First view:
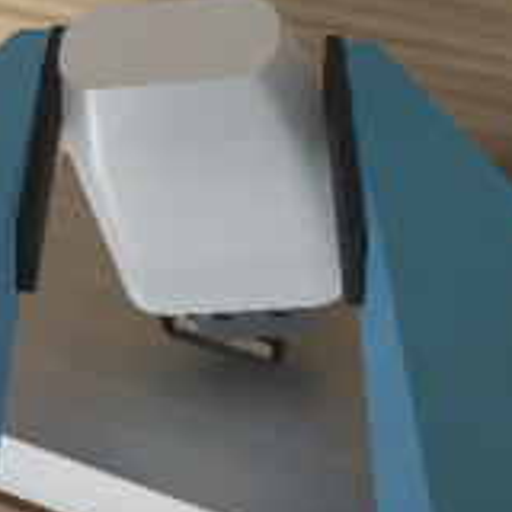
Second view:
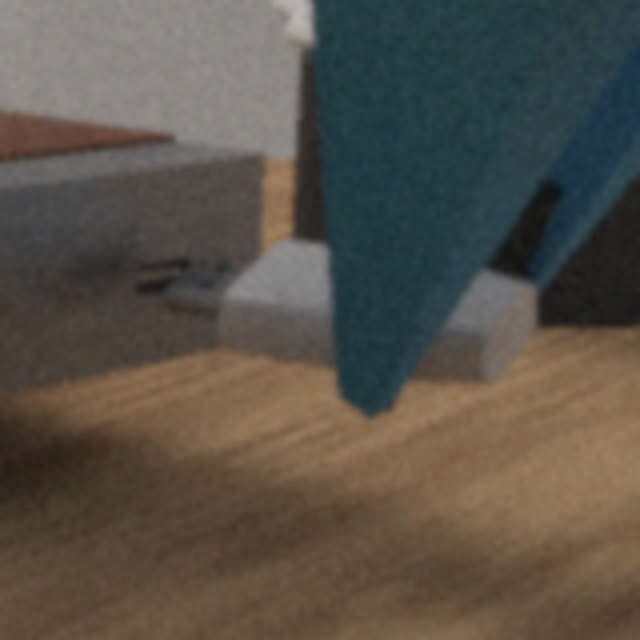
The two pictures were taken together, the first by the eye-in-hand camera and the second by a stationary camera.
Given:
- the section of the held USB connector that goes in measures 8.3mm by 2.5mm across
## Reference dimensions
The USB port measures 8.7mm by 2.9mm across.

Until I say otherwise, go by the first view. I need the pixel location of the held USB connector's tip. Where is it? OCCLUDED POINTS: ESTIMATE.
[261, 319]
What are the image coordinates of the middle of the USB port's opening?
[223, 330]
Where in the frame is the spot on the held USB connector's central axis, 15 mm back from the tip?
[218, 191]
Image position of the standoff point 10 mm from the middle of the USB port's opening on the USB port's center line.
[224, 260]
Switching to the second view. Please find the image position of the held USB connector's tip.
[181, 284]
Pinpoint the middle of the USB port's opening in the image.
[163, 276]
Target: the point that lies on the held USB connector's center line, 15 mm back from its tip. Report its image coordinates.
[341, 308]
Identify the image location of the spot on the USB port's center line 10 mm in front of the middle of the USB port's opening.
[254, 293]
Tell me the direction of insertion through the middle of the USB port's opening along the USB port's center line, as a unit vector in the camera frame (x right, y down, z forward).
[-0.68, -0.12, 0.73]
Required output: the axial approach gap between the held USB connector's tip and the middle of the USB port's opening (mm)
4.0
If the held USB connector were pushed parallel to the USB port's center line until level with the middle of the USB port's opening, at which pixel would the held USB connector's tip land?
[146, 277]
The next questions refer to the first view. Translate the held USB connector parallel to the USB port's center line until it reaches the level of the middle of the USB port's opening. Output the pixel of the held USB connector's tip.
[259, 346]
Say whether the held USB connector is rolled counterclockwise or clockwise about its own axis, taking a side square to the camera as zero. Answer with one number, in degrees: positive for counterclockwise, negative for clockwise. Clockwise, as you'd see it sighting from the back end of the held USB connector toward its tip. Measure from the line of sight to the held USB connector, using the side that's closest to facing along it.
-19
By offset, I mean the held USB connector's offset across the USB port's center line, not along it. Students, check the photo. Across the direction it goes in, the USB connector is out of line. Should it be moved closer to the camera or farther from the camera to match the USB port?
Farther
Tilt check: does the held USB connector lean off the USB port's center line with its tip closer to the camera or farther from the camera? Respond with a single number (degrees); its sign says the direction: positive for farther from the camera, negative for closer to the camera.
-3
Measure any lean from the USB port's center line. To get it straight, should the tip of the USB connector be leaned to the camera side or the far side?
Lean it 3° to the far side.
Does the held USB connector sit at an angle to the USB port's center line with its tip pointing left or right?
right
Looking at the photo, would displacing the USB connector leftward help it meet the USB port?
Yes
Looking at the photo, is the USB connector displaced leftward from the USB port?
No
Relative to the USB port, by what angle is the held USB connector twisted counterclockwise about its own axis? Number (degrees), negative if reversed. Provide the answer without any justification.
16
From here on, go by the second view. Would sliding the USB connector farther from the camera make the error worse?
No
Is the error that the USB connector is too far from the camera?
No
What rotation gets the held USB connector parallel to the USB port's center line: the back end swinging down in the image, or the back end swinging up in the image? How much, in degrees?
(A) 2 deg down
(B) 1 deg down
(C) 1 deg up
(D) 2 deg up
A
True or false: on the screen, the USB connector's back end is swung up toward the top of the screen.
True
